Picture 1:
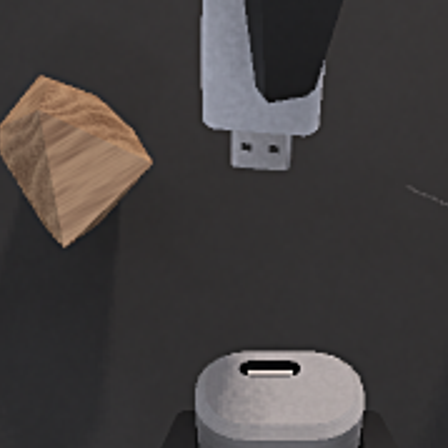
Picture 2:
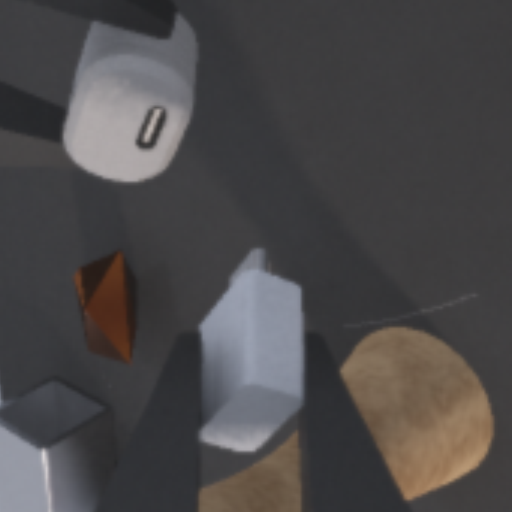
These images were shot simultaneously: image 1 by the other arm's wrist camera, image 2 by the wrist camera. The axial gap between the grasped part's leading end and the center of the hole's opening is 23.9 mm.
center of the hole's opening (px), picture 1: [270, 368]
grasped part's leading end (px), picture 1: [260, 165]
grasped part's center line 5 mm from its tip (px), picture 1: [261, 131]
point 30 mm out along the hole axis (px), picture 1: [273, 189]
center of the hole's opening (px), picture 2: [151, 128]
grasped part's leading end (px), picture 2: [249, 265]
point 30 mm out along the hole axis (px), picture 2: [134, 277]
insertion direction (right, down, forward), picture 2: [0.02, -0.72, 0.69]
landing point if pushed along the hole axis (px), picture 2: [249, 151]
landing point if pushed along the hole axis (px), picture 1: [259, 299]

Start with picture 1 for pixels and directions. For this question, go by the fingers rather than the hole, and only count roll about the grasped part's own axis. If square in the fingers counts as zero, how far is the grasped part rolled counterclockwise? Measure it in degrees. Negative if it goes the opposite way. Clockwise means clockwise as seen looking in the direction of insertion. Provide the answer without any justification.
-26

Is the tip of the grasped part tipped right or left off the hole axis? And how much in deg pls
2 deg left

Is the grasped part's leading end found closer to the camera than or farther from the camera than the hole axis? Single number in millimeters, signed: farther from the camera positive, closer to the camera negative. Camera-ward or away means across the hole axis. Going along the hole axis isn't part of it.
15

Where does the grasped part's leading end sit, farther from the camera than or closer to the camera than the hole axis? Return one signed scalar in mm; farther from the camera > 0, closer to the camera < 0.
15

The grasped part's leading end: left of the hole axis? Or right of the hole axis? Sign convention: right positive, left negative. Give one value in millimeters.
-2

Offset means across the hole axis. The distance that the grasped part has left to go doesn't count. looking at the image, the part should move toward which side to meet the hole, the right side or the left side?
the right side

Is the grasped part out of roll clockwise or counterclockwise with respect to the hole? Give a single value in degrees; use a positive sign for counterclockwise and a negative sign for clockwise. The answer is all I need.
-6

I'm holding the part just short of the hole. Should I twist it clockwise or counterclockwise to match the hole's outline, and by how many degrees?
Counterclockwise, 6 degrees.
